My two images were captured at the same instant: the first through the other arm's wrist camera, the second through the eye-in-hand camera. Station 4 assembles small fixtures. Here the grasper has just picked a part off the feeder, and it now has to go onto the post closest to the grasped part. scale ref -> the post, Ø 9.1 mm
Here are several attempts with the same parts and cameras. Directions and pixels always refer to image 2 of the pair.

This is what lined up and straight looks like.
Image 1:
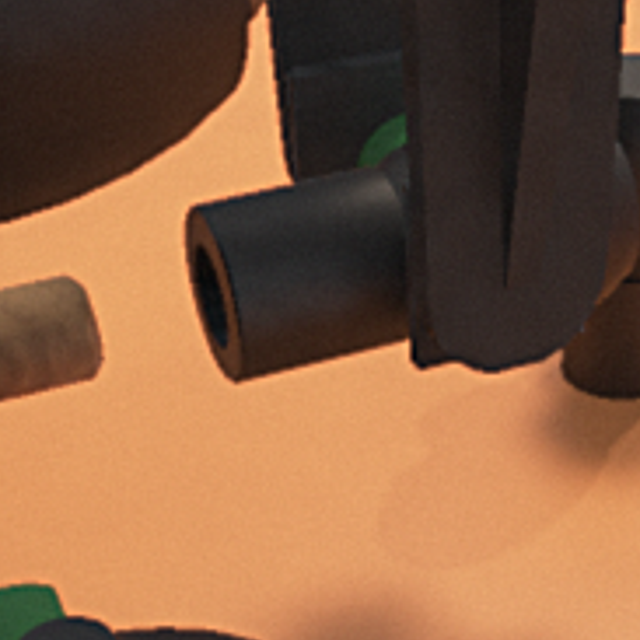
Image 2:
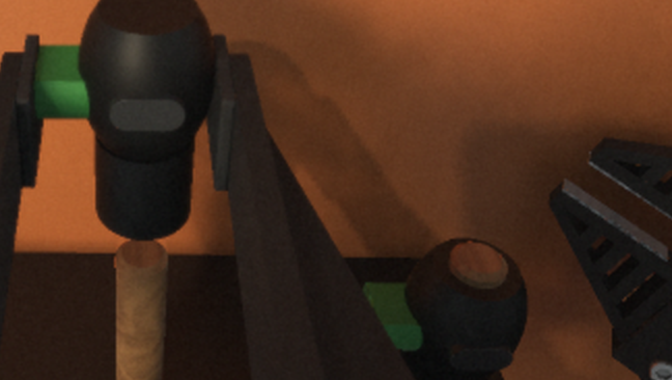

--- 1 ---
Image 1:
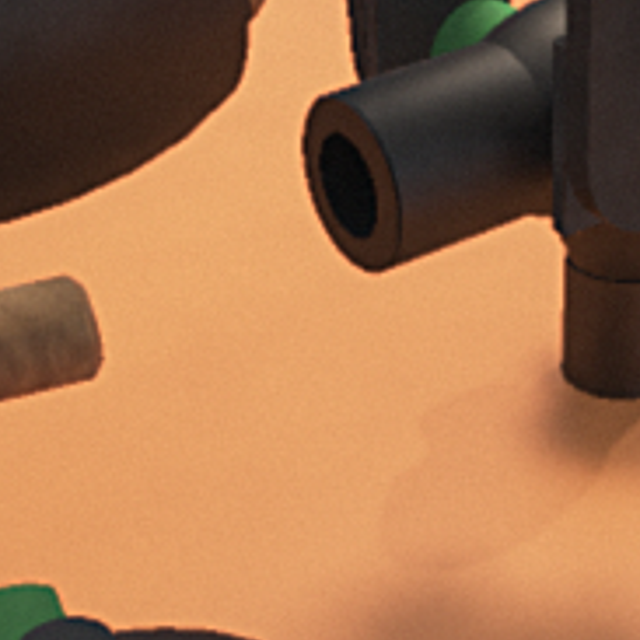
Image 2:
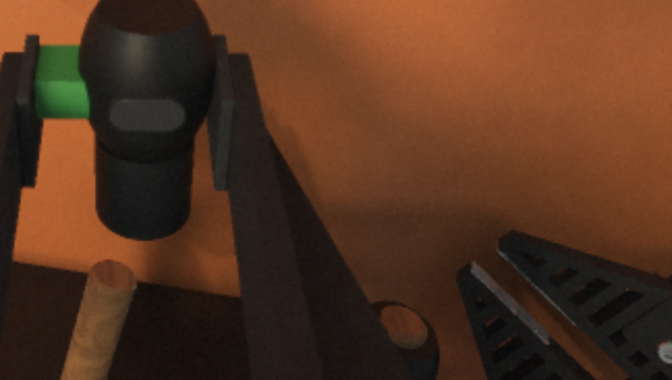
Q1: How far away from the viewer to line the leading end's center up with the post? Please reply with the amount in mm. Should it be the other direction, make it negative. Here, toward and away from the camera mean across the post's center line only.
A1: 7.0
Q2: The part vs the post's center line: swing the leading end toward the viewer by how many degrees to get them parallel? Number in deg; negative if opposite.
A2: 4
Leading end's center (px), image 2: (142, 207)
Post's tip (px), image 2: (114, 274)
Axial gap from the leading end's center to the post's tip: 24.2 mm

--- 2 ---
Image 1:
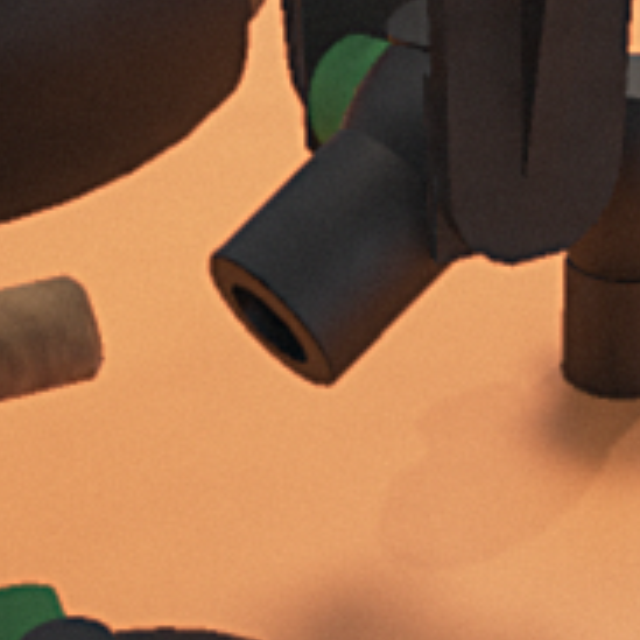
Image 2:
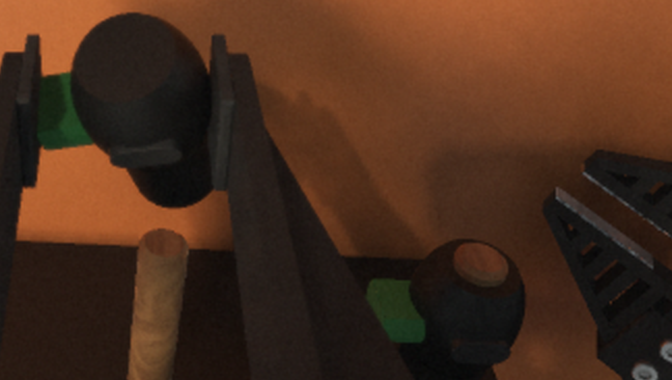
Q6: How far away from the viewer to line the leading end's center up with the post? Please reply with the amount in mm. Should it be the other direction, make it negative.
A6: -3.4
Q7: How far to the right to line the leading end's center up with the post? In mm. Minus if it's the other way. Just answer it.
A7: -0.8
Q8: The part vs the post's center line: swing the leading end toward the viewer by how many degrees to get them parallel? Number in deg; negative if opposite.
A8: 27
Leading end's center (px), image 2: (176, 166)
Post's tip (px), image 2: (164, 242)
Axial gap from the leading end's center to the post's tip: 15.4 mm

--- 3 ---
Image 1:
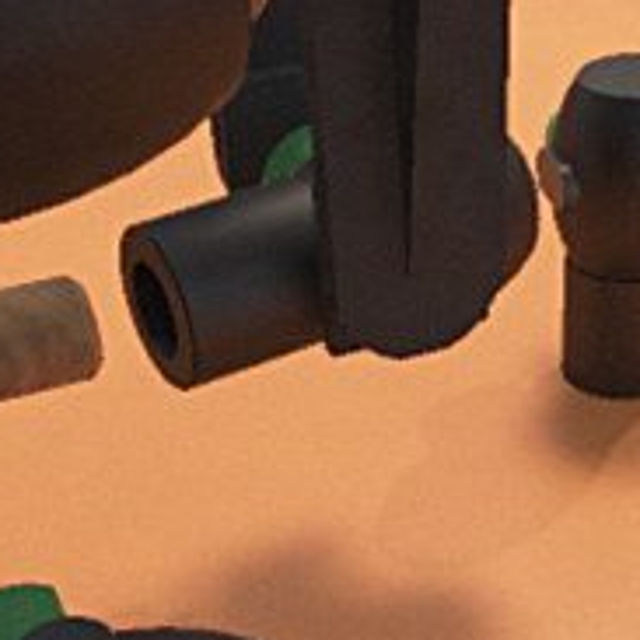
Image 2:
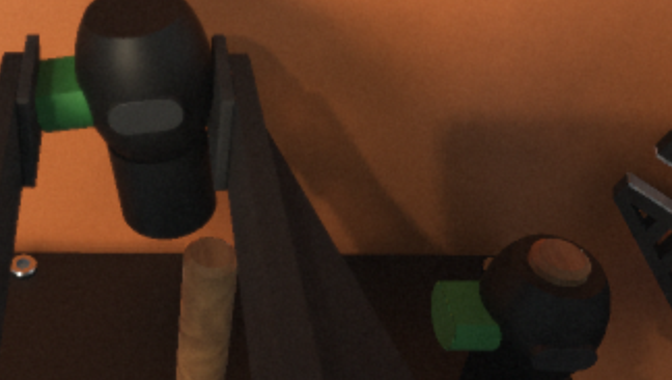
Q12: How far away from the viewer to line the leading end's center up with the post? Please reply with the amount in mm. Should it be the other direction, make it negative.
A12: -2.9
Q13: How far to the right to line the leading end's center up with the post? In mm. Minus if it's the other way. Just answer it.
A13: 7.5
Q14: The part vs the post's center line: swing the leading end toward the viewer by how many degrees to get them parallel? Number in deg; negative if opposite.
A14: 2
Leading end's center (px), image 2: (169, 205)
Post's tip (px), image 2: (211, 252)
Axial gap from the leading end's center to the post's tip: 7.1 mm

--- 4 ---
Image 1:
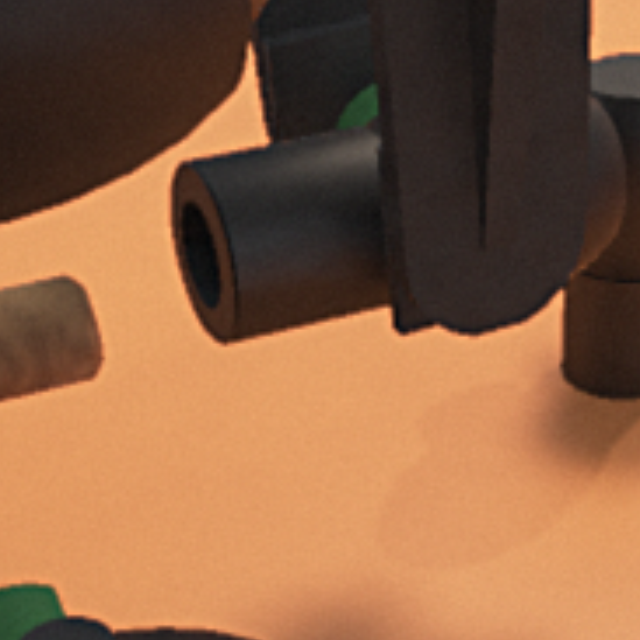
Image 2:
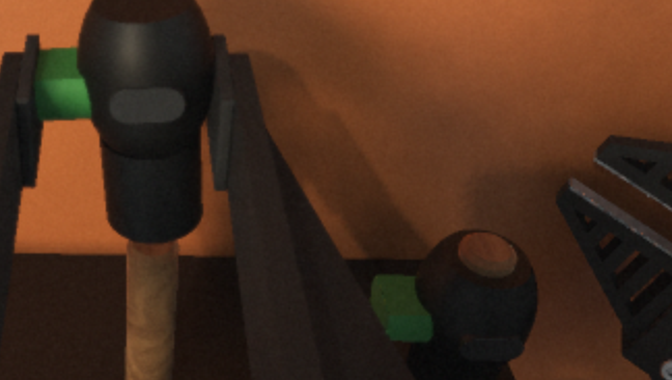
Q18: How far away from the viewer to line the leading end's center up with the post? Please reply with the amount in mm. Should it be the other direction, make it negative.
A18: 3.9
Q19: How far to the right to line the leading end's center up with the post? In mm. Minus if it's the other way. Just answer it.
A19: -0.1
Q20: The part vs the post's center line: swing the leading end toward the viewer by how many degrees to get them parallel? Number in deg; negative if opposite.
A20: -2
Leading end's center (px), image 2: (154, 212)
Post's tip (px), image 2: (153, 241)
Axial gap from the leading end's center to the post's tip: 10.4 mm
